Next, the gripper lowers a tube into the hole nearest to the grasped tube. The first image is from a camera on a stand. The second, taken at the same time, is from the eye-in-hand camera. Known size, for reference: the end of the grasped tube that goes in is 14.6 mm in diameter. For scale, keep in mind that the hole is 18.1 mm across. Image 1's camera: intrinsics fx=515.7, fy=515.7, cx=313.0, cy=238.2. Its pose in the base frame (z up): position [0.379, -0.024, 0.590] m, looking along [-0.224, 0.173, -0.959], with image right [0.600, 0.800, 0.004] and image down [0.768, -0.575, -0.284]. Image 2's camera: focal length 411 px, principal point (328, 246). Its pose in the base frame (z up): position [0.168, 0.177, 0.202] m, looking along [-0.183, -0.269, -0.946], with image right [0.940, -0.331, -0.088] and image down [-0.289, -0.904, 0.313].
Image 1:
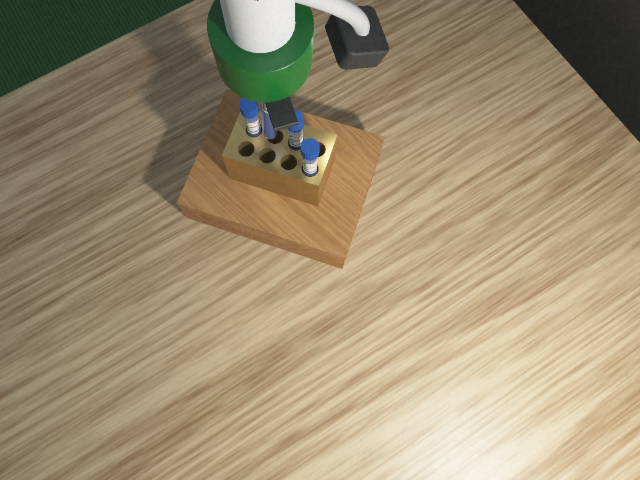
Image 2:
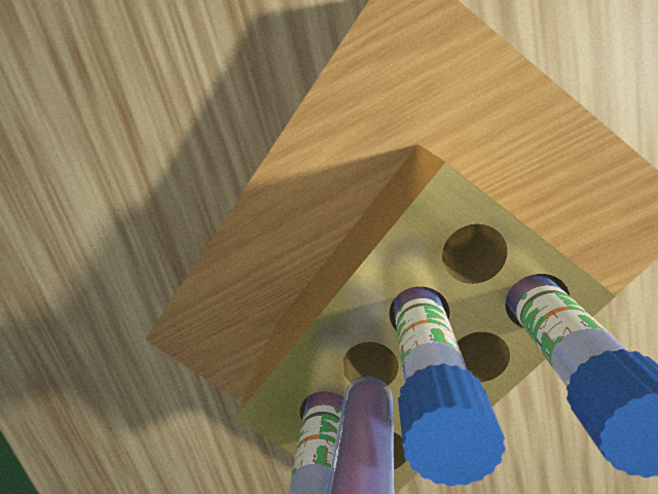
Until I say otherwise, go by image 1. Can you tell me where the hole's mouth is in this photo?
(275, 136)
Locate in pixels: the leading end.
(269, 133)
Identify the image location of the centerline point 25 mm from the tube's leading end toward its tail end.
(269, 120)
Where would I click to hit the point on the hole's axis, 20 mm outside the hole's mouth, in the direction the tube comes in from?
(273, 127)
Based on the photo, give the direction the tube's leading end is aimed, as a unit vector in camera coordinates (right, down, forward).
[-0.09, 0.36, 0.93]
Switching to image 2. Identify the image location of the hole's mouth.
(370, 366)
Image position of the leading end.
(368, 396)
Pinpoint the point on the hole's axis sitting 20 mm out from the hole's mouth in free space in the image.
(370, 409)
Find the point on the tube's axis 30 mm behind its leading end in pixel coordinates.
(362, 467)
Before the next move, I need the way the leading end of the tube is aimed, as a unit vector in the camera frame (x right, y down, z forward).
[0.14, -0.21, 0.97]
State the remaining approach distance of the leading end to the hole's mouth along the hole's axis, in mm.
8 mm
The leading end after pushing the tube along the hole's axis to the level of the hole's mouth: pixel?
(368, 380)
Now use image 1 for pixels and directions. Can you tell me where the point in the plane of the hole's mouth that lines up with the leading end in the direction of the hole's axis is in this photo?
(270, 137)
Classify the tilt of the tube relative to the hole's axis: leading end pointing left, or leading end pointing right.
left
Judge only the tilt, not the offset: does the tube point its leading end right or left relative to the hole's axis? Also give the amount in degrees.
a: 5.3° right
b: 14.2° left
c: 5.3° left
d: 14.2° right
c
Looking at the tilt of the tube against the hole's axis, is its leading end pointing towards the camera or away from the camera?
towards
